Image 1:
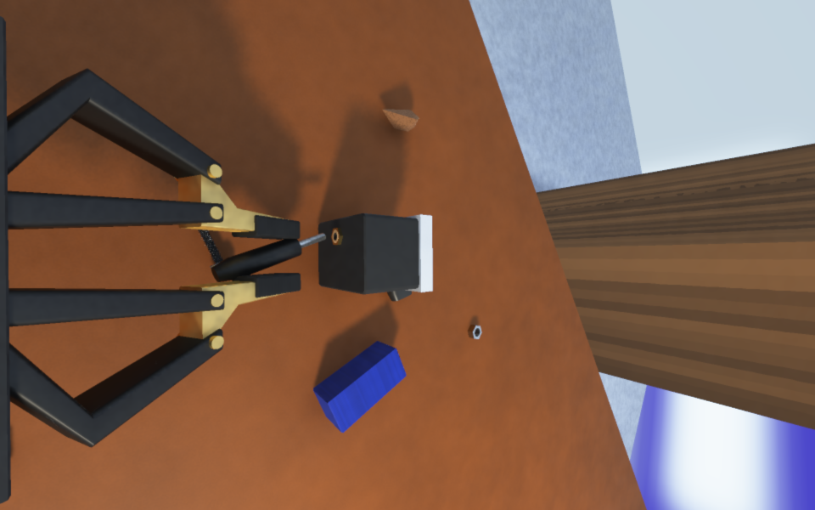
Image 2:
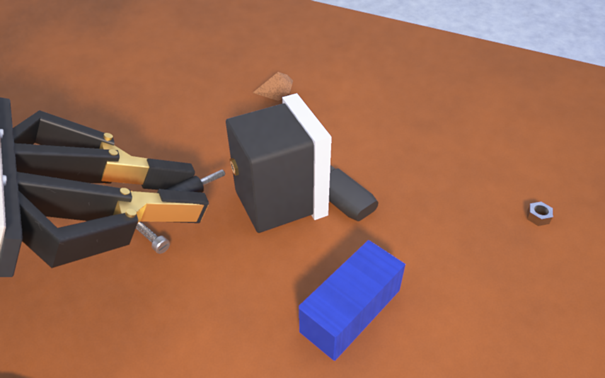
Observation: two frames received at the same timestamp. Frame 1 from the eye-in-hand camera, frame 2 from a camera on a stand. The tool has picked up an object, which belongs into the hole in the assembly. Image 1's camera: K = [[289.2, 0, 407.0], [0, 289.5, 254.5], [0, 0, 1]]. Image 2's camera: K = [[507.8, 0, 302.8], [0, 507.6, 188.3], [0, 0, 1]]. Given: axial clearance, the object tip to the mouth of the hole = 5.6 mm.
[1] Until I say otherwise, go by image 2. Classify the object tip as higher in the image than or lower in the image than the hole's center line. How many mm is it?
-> 1.3 mm lower

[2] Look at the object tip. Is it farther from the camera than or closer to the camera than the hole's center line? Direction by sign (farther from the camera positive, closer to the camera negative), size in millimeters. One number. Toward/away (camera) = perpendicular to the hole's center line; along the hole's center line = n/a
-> 1.6

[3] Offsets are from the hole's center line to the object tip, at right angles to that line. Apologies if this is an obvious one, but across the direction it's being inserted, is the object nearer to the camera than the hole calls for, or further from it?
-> further

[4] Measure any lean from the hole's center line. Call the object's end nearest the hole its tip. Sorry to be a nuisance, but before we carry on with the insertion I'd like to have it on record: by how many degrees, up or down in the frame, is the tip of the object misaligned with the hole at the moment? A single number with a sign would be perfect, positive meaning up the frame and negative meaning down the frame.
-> +7°

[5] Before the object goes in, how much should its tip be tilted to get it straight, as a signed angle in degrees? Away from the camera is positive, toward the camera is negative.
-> -20°
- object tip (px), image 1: [324, 235]
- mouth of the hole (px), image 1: [335, 236]
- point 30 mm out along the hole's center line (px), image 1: [279, 234]
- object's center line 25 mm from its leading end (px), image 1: [283, 250]
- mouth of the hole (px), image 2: [232, 167]
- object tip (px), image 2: [223, 172]
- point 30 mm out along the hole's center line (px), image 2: [182, 182]
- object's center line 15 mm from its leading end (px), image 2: [202, 182]
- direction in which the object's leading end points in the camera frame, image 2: [0.71, -0.39, 0.59]
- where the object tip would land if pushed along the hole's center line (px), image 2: [232, 169]
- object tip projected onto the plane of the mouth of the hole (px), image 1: [333, 236]
